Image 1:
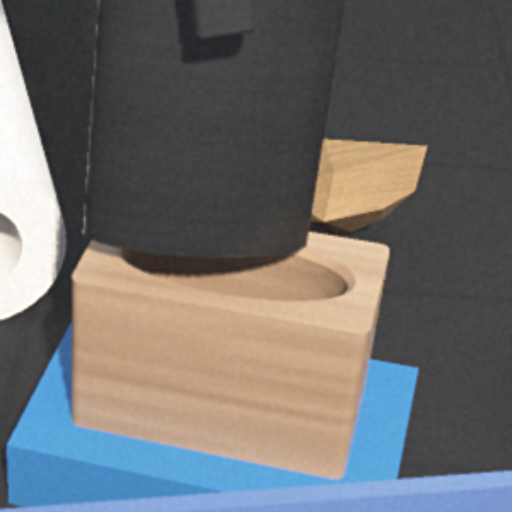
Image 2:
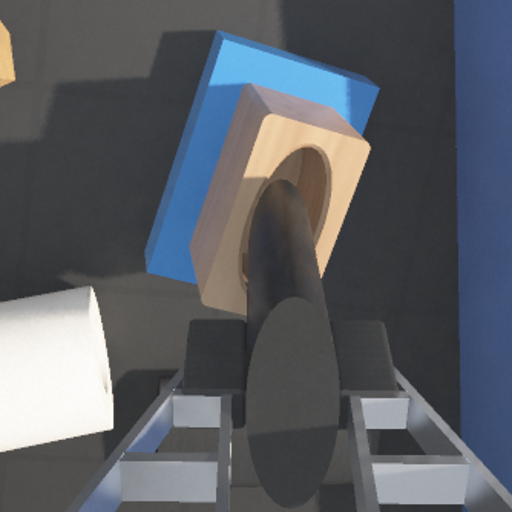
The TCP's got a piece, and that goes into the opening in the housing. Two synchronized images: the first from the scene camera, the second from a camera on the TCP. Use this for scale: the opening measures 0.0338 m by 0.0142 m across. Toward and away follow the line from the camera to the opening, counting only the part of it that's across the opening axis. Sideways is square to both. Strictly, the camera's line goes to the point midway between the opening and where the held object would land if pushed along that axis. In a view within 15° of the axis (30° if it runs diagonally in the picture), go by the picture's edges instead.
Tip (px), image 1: (195, 237)
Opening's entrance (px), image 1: (232, 263)
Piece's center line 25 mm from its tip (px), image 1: (214, 68)
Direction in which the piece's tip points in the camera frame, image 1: [-0.05, 0.86, 0.51]
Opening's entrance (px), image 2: (284, 224)
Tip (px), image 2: (280, 257)
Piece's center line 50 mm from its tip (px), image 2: (290, 379)
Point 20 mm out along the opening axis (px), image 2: (306, 265)
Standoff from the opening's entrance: 3.4 mm
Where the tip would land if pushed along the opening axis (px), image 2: (276, 250)
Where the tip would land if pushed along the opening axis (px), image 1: (193, 257)

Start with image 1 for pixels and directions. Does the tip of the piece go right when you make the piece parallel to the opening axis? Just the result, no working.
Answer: Yes

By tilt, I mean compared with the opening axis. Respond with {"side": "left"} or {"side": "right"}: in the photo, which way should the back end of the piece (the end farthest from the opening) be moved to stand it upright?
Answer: {"side": "left"}

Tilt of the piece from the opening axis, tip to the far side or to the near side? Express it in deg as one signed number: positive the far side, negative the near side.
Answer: -10

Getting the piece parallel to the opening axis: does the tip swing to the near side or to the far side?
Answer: Far side

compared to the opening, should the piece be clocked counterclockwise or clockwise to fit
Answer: clockwise

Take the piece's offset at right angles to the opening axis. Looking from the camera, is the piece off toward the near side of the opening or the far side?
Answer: Far side

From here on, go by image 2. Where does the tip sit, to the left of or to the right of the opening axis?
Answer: Left

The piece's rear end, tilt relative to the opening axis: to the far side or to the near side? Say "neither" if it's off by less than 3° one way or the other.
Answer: Near side
